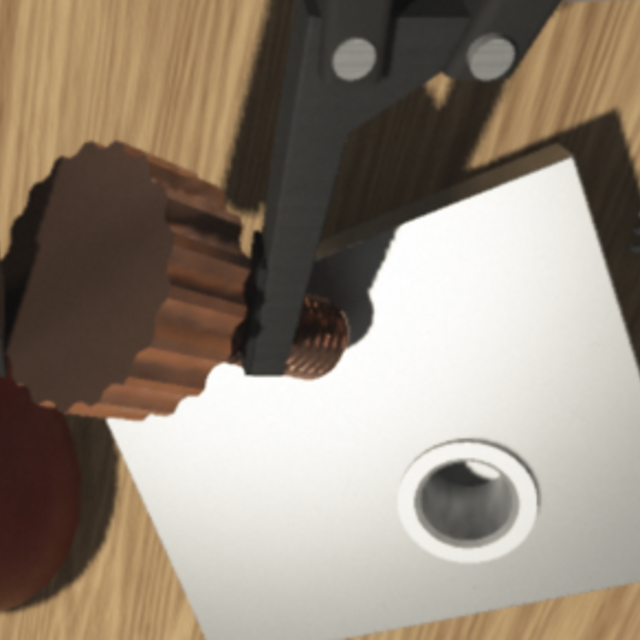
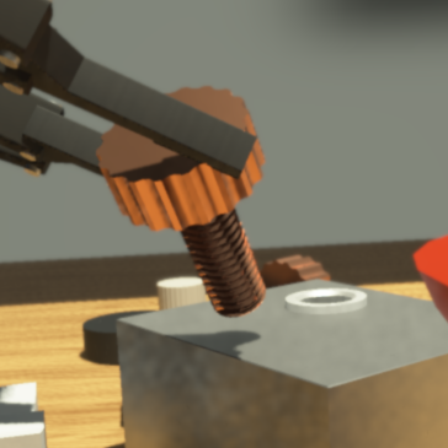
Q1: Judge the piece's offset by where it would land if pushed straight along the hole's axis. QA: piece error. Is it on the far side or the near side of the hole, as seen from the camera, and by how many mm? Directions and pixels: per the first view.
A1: Near side, 27.3 mm
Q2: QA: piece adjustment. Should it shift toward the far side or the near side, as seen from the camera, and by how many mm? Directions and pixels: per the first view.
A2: Far side, 27.3 mm
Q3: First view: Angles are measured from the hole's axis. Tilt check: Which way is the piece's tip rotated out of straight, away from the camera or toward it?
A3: The tip is rotated 16.2° away from the camera.
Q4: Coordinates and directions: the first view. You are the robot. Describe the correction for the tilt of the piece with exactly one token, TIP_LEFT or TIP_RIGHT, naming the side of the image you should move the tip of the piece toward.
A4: TIP_LEFT
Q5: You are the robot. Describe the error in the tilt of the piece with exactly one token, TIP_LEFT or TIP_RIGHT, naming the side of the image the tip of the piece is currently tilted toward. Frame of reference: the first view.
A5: TIP_RIGHT
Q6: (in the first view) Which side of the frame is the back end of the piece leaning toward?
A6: Left
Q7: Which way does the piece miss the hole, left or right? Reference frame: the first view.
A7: left
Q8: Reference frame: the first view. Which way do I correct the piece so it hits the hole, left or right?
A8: right
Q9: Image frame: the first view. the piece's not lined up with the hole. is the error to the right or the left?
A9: to the left
